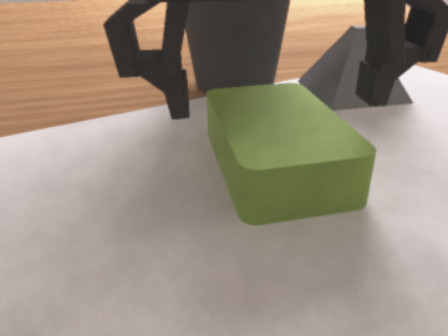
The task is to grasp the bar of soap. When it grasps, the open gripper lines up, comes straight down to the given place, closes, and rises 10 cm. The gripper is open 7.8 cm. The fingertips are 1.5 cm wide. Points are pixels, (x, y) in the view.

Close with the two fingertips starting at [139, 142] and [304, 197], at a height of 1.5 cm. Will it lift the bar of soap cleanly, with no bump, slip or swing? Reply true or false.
false
